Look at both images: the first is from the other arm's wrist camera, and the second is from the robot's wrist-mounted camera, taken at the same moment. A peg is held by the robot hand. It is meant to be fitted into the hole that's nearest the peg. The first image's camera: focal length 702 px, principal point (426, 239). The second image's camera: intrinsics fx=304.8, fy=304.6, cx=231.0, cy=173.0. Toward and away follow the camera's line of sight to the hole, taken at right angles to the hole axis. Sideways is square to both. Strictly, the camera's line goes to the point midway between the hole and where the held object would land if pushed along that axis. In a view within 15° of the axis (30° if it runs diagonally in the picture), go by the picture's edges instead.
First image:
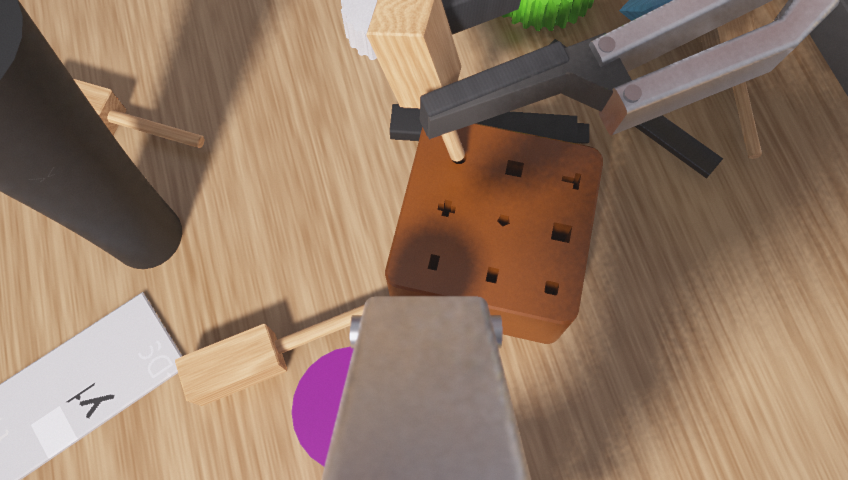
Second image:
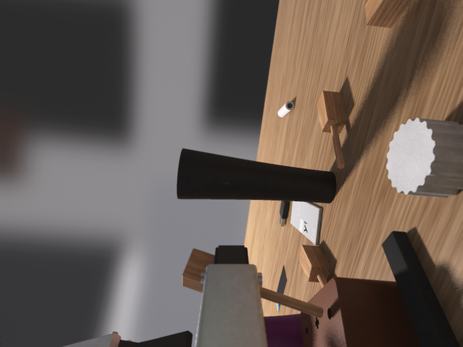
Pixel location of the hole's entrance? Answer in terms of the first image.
(458, 157)

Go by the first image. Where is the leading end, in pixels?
(457, 155)

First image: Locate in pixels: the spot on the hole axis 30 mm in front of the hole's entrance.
(462, 112)

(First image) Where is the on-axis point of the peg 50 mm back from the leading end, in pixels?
(421, 62)

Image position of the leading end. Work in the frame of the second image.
(321, 313)

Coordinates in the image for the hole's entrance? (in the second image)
(329, 313)

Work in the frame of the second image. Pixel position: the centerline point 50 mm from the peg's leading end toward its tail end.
(225, 280)

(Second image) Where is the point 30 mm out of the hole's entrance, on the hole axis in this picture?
(268, 309)

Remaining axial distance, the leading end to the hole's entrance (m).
0.0034 m

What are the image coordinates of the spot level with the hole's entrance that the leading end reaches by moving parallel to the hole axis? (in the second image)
(328, 313)

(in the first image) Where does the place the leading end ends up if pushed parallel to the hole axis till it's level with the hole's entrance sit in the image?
(457, 159)

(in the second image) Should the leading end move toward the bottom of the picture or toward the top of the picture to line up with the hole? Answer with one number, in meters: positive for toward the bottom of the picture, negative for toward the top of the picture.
0.0000

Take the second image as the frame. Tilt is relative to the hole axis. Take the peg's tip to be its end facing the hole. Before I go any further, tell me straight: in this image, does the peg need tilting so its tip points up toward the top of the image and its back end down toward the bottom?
Yes

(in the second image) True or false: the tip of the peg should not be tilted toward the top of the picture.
False

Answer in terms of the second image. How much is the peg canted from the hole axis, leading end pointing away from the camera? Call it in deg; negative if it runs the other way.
-2

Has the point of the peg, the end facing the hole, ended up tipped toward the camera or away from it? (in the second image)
Toward the camera

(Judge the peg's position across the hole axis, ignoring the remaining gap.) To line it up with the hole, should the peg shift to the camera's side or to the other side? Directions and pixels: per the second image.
the camera's side
